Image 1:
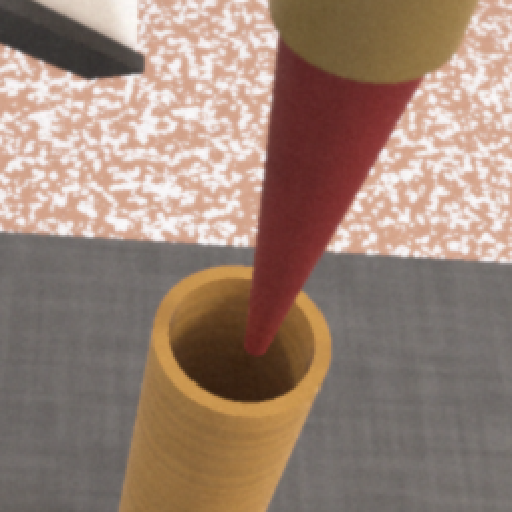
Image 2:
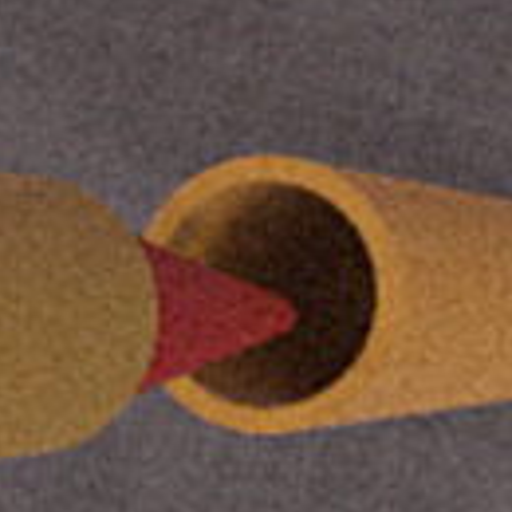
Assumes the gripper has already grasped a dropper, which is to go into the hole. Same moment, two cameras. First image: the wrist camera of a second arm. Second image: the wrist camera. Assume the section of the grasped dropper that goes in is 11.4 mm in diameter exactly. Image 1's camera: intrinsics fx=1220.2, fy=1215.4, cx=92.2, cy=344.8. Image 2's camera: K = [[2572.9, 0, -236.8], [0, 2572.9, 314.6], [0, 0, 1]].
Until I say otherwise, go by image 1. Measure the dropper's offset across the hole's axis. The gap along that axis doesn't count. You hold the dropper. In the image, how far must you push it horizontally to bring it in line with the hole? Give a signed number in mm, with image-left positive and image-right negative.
+2 mm
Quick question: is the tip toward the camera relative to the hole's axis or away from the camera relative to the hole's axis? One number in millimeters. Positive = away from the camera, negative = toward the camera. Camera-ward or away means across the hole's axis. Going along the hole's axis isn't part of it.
-1
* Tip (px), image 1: (255, 346)
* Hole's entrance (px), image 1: (242, 338)
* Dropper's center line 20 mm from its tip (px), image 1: (295, 224)
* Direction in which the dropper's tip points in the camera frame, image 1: [-0.06, 0.53, 0.85]
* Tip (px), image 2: (277, 315)
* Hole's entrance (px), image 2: (263, 294)
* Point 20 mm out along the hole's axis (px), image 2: (164, 292)
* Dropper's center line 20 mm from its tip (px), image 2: (179, 315)
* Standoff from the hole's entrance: 0 mm
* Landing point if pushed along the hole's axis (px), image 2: (277, 315)
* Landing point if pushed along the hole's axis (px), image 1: (255, 347)
